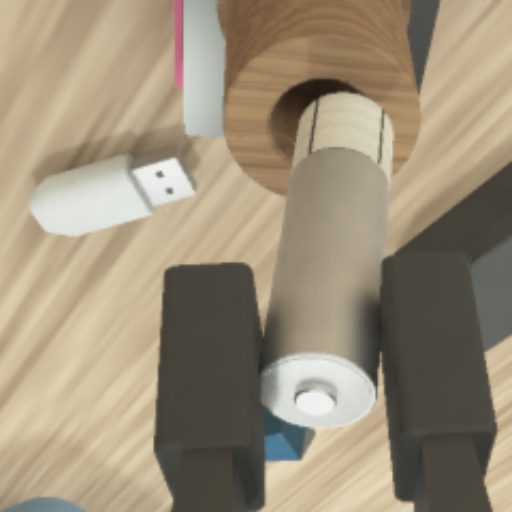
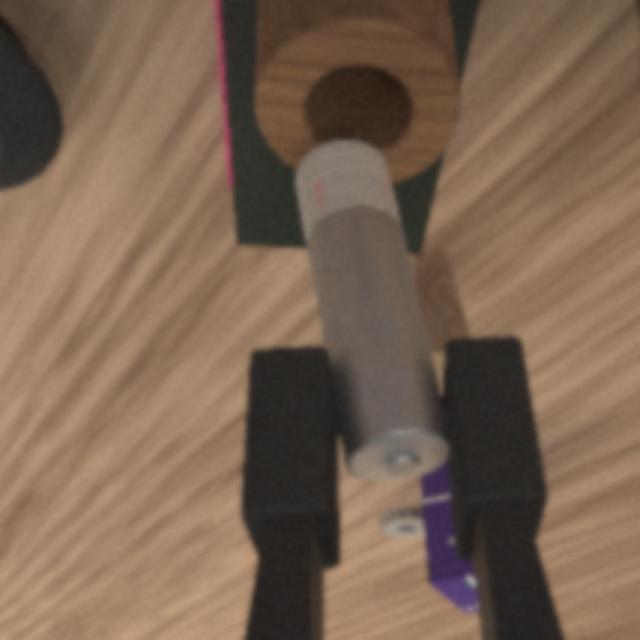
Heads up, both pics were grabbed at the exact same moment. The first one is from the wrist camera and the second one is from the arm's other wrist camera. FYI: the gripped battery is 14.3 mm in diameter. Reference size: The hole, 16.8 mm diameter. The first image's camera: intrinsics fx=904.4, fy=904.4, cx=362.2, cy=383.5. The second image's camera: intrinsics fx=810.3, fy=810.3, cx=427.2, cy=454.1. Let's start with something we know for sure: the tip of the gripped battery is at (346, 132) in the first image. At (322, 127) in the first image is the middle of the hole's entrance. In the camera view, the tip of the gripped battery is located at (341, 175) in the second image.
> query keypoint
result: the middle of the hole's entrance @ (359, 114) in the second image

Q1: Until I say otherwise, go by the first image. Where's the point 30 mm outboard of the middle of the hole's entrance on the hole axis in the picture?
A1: (332, 257)

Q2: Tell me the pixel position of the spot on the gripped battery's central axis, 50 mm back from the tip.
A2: (316, 394)

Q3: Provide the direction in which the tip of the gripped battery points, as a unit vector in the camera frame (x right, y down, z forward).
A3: [0.06, -0.78, 0.62]

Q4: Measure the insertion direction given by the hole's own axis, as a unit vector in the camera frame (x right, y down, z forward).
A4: [-0.07, -0.78, 0.62]

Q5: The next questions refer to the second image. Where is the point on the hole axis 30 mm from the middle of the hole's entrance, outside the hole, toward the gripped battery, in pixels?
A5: (366, 268)

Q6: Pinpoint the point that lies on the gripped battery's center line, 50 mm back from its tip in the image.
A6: (400, 459)

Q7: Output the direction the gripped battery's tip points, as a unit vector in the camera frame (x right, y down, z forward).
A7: [-0.20, -0.88, 0.43]

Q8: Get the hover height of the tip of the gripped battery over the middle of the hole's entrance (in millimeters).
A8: 7.9 mm

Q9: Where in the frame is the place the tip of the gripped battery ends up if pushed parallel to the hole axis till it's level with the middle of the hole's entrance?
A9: (340, 138)

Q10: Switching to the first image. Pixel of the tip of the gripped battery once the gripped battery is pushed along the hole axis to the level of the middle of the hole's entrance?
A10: (343, 102)

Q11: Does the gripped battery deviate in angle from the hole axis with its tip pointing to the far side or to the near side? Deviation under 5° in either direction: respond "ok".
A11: ok

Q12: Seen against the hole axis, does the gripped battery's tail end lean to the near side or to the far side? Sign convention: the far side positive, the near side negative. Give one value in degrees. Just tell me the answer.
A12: 0

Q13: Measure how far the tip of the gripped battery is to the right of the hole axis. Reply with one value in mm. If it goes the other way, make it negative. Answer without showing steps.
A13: 3.5

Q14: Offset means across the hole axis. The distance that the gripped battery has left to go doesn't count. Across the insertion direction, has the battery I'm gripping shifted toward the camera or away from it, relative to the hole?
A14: It has shifted toward the camera.

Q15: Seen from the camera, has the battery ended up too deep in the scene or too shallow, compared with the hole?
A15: Too shallow
